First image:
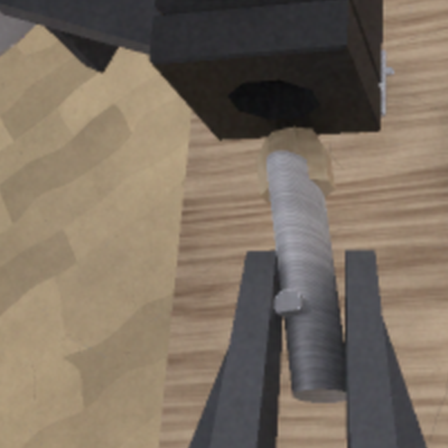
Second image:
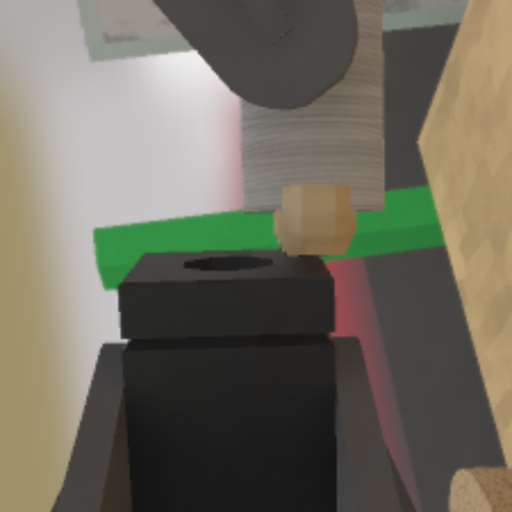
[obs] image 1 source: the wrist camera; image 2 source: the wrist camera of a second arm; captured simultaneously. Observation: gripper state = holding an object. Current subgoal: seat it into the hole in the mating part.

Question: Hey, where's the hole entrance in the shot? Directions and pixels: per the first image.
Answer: (274, 100)
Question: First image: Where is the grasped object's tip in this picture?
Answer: (291, 138)
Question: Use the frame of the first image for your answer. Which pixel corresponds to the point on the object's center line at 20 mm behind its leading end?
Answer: (306, 263)
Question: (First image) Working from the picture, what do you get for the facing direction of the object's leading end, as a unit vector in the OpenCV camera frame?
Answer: [-0.13, -0.94, 0.32]
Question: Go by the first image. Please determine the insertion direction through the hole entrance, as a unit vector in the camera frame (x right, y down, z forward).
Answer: [0.03, -0.95, 0.30]
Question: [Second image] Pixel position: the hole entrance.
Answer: (228, 263)
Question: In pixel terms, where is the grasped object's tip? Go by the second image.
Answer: (314, 255)
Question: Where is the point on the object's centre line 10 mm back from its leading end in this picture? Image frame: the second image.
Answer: (313, 180)
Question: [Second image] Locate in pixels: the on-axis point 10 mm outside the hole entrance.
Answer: (225, 188)
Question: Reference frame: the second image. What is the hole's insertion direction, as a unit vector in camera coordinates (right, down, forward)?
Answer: [0.03, 0.97, 0.22]
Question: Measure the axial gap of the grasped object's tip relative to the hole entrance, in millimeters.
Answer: 0.8 mm
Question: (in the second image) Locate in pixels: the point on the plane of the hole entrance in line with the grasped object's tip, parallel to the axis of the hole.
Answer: (314, 261)
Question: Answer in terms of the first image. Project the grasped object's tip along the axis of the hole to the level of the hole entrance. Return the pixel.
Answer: (291, 133)
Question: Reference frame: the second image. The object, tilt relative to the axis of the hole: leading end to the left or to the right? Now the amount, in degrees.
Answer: 0°
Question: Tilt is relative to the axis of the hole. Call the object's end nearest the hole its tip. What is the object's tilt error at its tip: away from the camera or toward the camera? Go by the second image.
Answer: The tip is off by 9° toward the camera.
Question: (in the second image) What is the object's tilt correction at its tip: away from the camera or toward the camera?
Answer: The tip needs 9° away from the camera.
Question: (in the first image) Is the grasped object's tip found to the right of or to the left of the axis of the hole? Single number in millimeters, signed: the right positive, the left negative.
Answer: 2.8
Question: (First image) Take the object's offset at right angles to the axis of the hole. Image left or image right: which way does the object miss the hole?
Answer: Image right
